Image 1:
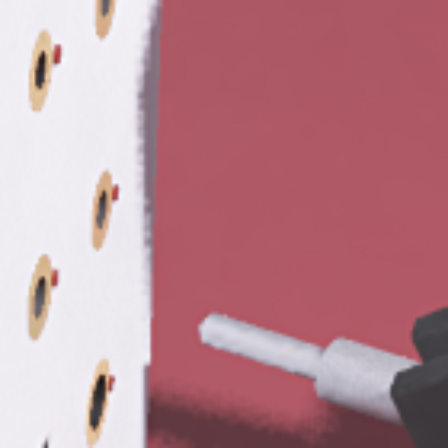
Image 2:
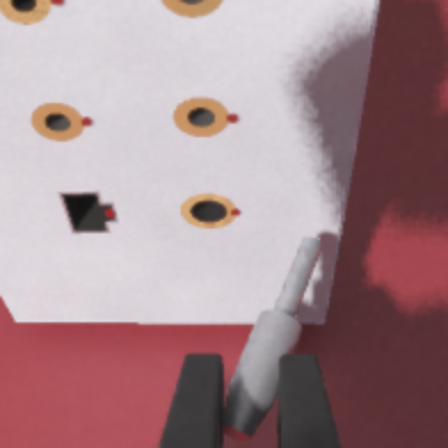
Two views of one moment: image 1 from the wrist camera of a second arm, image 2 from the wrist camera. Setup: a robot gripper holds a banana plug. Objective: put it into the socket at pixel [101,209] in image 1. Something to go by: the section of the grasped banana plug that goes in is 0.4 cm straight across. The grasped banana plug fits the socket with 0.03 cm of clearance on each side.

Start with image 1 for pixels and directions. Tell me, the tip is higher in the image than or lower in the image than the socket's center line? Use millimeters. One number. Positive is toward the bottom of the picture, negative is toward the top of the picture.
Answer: +12.1
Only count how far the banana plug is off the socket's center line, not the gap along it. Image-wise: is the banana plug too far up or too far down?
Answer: Too far down
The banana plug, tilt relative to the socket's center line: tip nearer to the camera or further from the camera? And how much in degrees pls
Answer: Further, 18°
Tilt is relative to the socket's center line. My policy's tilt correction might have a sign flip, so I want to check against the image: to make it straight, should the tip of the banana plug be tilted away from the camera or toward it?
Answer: The tip should be tilted toward the camera.
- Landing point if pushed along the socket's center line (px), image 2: (311, 205)
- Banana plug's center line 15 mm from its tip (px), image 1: (310, 361)
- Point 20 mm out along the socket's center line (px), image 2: (194, 213)
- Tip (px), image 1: (205, 327)
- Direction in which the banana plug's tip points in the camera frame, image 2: [0.36, -0.83, 0.43]
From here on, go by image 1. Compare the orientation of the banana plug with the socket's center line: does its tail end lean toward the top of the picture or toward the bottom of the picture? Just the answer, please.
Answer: Down
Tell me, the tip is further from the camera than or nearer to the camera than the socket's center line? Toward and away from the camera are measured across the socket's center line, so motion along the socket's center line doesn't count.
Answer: Further
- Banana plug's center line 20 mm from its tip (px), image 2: (276, 333)
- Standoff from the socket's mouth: 8.4 mm
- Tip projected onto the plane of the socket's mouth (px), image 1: (139, 318)
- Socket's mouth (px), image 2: (201, 117)
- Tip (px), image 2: (313, 241)
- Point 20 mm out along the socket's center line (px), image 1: (277, 230)
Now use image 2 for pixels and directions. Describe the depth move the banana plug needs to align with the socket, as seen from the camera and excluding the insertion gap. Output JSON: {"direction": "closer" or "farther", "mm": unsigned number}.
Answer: {"direction": "closer", "mm": 22.7}
